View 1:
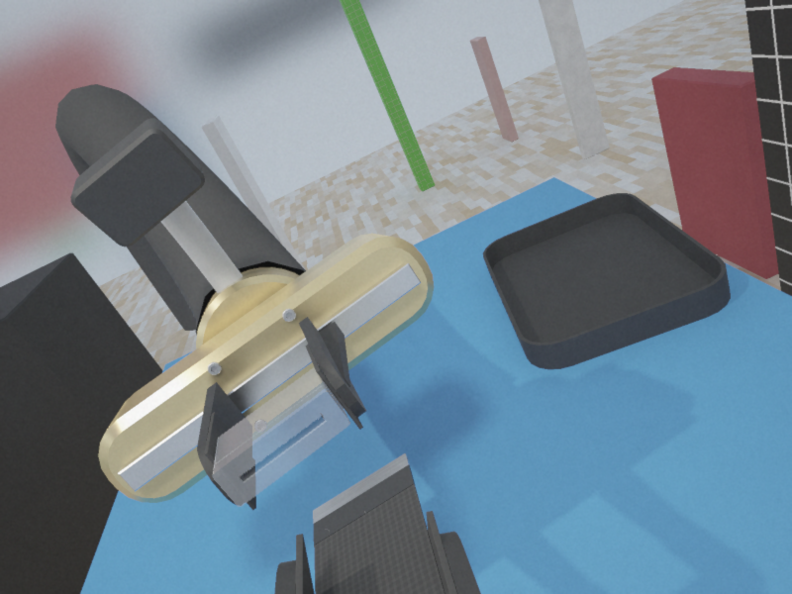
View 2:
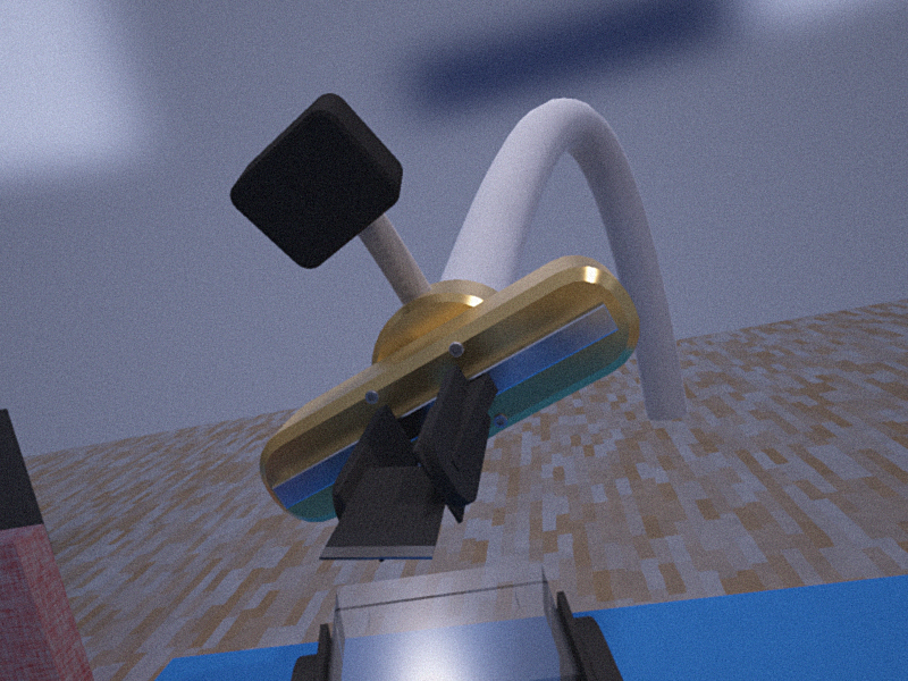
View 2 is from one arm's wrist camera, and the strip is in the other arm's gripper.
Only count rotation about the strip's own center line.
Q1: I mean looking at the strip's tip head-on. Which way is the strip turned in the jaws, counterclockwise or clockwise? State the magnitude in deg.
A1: 27 degrees clockwise
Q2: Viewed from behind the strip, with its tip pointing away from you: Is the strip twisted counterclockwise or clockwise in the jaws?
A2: Counterclockwise
